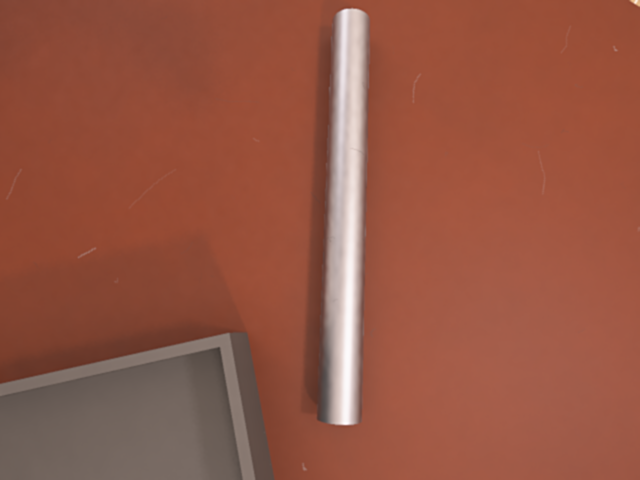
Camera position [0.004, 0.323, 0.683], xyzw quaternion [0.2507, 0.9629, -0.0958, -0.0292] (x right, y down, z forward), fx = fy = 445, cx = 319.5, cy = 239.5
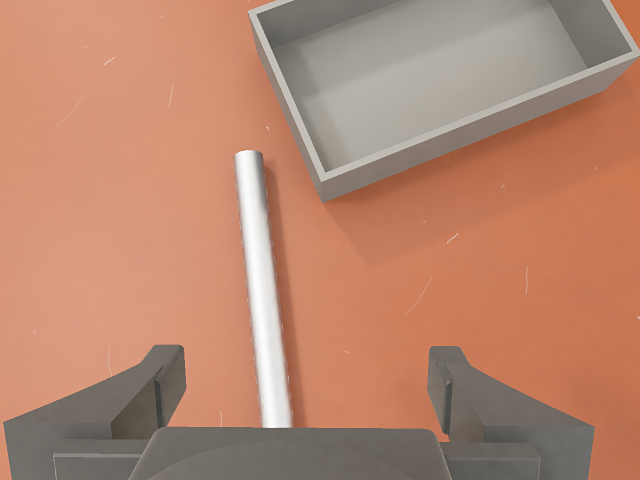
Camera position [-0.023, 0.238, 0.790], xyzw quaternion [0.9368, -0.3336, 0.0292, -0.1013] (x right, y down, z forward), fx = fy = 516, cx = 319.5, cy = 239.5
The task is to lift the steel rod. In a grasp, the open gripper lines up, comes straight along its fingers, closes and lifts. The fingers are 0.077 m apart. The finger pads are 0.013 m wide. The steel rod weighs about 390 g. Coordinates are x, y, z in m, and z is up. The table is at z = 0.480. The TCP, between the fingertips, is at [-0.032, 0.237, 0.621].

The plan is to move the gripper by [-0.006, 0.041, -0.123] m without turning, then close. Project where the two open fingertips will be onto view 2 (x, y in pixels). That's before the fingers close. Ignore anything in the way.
[193, 308] and [329, 309]

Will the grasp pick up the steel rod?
No

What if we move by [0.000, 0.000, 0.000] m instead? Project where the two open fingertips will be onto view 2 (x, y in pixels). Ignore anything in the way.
[186, 367] and [428, 368]

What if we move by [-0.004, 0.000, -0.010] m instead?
[183, 375] and [412, 376]

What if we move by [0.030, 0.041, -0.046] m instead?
[215, 240] and [396, 241]

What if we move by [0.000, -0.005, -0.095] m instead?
[242, 369] and [397, 370]
